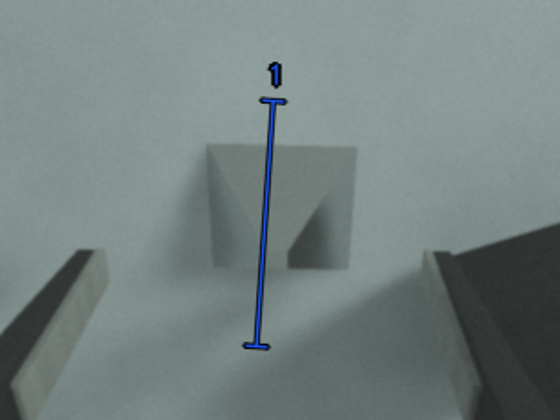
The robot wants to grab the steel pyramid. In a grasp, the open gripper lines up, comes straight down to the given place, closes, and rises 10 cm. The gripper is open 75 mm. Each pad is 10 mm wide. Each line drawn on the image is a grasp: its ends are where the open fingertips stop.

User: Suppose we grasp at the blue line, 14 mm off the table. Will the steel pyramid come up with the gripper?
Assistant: No.
